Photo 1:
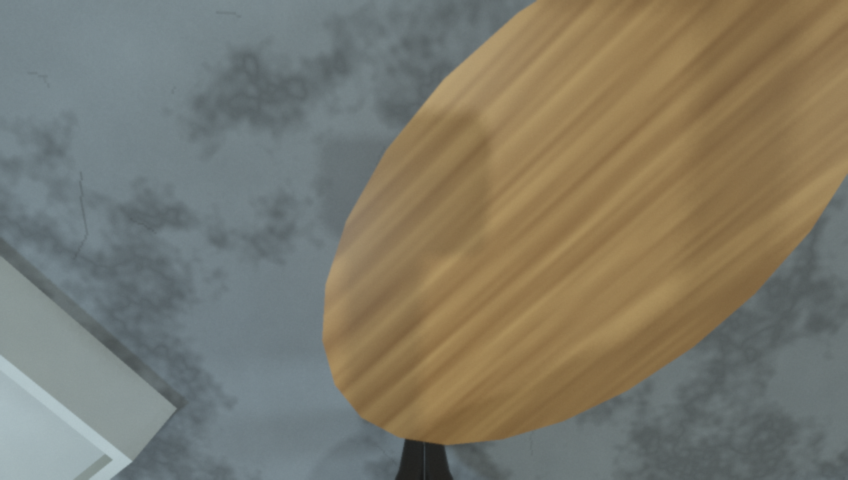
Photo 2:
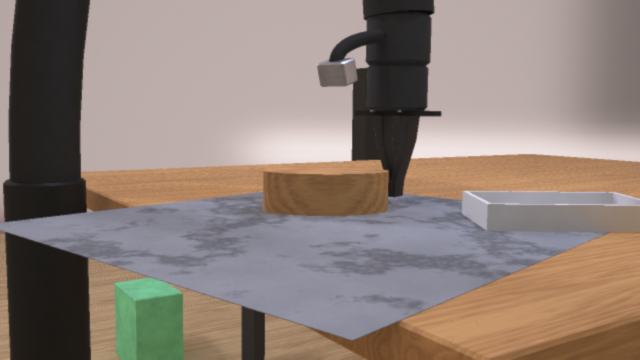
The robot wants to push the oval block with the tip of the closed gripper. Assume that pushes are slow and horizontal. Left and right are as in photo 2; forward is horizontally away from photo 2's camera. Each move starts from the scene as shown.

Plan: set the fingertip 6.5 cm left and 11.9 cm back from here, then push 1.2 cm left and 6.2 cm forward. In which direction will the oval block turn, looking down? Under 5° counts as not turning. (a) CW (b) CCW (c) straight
c

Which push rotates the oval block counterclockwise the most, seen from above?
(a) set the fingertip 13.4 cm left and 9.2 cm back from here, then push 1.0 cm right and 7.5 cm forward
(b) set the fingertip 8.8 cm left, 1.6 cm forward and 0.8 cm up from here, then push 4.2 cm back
(b)

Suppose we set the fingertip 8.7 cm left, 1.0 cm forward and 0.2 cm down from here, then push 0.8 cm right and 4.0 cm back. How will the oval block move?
It slides along with almost no turn.

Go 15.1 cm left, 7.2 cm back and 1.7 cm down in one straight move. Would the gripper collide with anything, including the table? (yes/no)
yes

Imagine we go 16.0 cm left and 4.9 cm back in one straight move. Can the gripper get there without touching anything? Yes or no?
No

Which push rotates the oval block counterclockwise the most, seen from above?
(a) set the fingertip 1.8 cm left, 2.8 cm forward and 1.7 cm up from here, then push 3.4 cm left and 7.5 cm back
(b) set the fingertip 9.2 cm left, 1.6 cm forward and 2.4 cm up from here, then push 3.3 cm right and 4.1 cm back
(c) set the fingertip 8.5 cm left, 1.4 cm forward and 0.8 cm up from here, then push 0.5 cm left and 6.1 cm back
(c)
